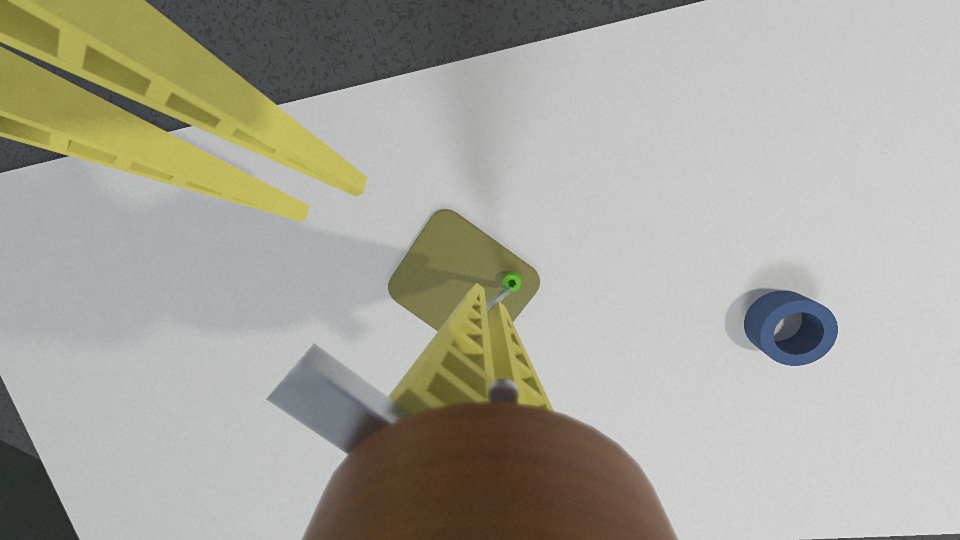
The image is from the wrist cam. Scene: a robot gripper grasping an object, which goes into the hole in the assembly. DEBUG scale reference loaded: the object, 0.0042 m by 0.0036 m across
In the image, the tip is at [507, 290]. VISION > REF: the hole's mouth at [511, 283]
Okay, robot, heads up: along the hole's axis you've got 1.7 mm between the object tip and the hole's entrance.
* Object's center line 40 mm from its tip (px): [486, 307]
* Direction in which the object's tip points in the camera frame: [0.28, -0.11, 0.95]
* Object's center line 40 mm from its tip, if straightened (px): [501, 319]

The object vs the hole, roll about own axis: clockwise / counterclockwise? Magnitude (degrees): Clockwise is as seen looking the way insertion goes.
Hard to tell from this view: probably between 33.0 degrees clockwise and 2.0 degrees clockwise. A closer look or another angle would help.

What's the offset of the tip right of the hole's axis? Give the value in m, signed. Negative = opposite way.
-0.0013

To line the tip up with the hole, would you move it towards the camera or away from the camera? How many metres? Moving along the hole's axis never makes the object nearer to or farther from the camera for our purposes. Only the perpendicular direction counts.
Towards, 0.0036 m

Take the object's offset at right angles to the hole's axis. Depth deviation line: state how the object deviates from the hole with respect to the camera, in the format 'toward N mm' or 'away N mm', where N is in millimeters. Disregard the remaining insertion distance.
away 3.6 mm

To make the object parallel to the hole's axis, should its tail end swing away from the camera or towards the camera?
Away

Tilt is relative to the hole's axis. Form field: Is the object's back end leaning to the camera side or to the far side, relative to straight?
The back end leans 5.1° to the camera side.
